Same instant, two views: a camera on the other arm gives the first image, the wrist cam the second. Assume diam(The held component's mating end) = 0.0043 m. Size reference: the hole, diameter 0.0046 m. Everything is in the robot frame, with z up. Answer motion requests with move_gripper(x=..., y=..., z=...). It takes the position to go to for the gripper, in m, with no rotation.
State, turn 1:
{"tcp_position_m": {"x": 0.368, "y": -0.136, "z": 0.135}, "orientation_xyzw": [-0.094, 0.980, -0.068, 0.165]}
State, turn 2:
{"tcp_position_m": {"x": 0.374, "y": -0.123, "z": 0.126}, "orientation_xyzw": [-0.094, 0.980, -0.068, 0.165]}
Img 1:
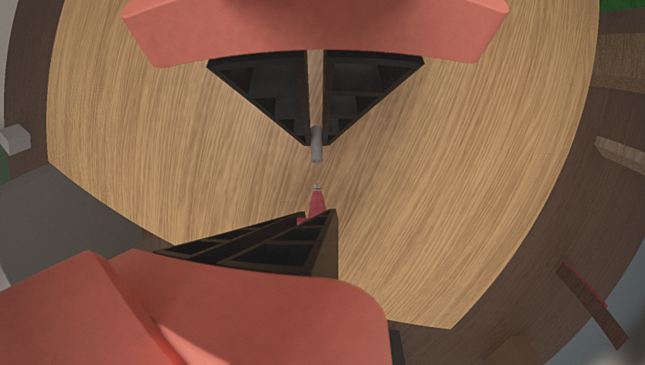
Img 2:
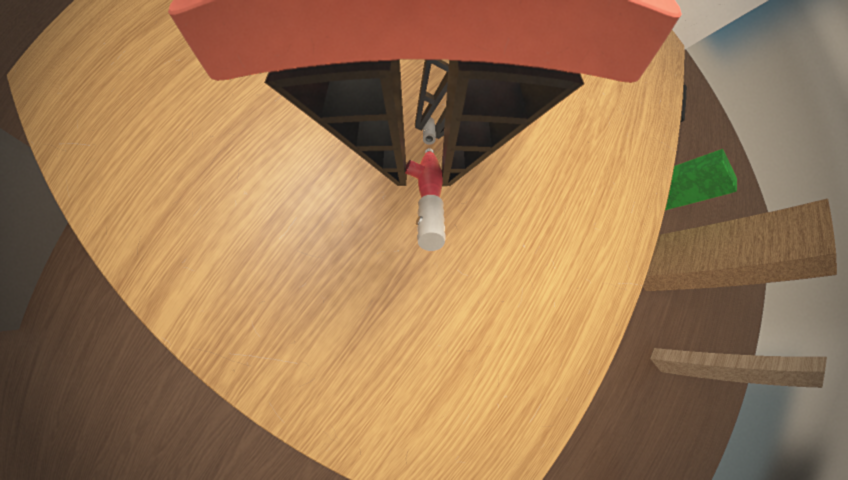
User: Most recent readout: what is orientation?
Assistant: [-0.094, 0.980, -0.068, 0.165]

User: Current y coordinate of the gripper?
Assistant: -0.123 m

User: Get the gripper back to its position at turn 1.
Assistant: move_gripper(x=0.368, y=-0.136, z=0.135)

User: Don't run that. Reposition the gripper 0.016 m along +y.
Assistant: move_gripper(x=0.374, y=-0.107, z=0.126)
